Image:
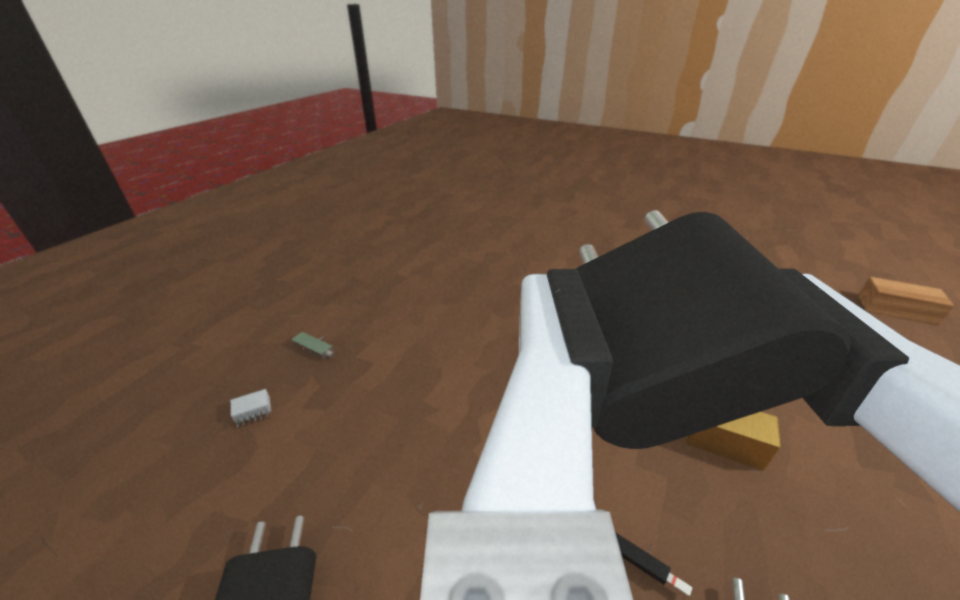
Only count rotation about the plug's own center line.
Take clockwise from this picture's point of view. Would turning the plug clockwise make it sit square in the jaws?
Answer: yes
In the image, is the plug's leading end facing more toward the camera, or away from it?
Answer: away
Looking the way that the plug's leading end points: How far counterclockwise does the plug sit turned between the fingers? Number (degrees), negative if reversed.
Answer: 31
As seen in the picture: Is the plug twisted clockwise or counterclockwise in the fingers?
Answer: counterclockwise
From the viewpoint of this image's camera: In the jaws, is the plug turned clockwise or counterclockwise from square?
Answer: counterclockwise
